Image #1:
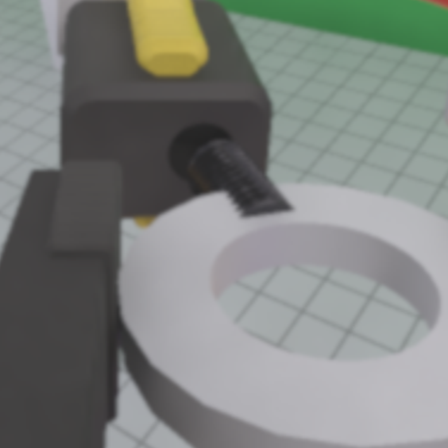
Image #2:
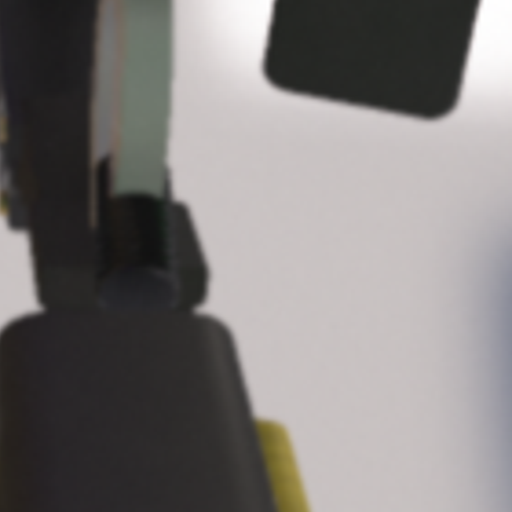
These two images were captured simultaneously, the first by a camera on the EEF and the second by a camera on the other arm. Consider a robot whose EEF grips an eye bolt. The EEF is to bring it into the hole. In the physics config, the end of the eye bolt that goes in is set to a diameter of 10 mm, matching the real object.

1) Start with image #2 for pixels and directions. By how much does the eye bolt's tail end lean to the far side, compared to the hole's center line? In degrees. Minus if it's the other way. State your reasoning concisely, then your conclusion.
Tip at [137, 295]
50 mm back along its center line: [123, 5]
If it were straight, that would be at [95, 53]
The difference has a component of 46.6 px to the near side
At about 5.64 px/mm, that's 46.6 / 5.64 = 8.3 mm
Its tail end leans asin(8.3 / 50) = 10° that way, so its tip points to the far side
Answer: -10
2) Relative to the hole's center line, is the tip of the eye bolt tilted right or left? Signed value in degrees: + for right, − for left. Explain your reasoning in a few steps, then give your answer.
Tip at [137, 295]
50 mm back along its center line: [123, 5]
If it were straight, that would be at [95, 53]
The difference has a component of 34.0 px right
At about 6.79 px/mm, that's 34.0 / 6.79 = 5.0 mm
Its tail end leans asin(5.0 / 50) = 6° that way, so its tip points left
Answer: -6
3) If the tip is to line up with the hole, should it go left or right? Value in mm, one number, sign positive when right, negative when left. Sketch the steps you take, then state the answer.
Tip at [137, 295], hole at [115, 375]
Gap along the axis ≈ 11.3 mm
Pushed straight in, it lands at [150, 371]
Its miss has a component of 35.5 px right
Scale that way ≈ 9.32 px/mm
Offset = 35.5 / 9.32 = 3.8 mm
Answer: -3.8
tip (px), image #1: [217, 169]
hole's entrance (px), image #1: [201, 153]
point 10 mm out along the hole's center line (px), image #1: [211, 187]
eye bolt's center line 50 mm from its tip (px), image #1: [408, 421]
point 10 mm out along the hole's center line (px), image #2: [105, 306]
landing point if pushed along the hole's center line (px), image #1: [206, 132]
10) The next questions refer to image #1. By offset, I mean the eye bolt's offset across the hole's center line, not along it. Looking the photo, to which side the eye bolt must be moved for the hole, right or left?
Left
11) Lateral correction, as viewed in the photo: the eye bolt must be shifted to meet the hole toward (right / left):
Left
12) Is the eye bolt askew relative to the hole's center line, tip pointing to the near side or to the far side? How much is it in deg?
far side, 1 deg
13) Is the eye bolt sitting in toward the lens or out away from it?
in
